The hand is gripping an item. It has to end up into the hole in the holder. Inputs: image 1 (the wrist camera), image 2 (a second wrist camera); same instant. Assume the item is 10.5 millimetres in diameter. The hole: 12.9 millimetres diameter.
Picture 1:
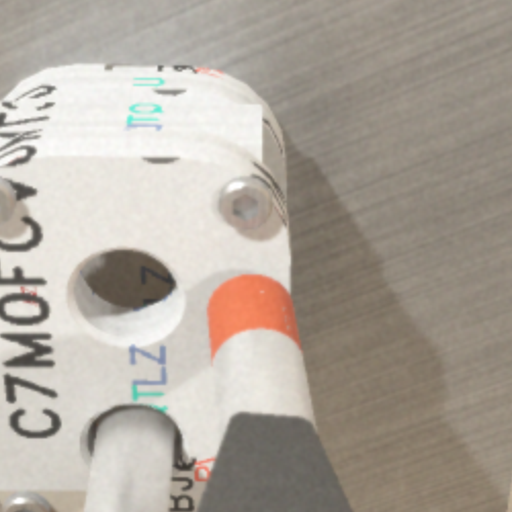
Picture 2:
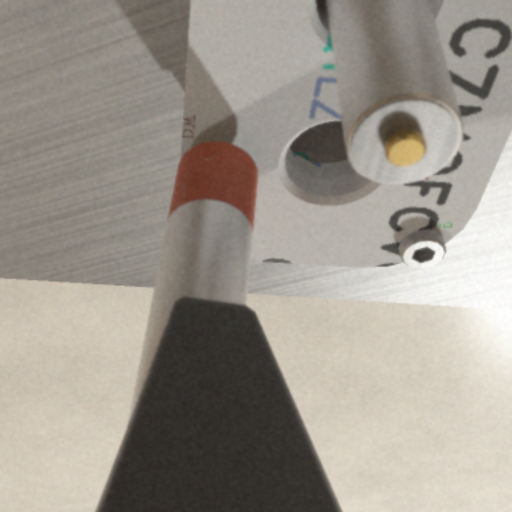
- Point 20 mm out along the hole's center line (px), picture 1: (111, 395)
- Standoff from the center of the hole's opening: 2.6 mm
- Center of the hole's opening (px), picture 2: (334, 164)
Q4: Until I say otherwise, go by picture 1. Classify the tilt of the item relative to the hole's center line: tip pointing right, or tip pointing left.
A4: Left
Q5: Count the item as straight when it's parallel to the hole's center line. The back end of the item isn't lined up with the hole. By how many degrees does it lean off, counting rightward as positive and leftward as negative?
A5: +5°
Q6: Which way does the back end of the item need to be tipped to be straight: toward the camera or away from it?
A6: The back end needs to be tipped toward the camera.
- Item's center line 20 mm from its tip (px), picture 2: (202, 282)
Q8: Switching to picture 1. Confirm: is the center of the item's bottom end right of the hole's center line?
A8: Yes
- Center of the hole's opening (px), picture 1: (125, 298)
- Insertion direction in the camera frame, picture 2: [0.05, -0.78, 0.63]
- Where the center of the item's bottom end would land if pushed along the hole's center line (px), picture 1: (249, 296)
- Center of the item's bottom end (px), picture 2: (217, 172)
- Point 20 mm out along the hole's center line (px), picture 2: (347, 278)
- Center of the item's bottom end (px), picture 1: (249, 308)
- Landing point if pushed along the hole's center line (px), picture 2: (218, 159)
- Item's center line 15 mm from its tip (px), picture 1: (260, 384)
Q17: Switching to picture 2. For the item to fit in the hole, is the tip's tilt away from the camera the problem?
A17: Yes
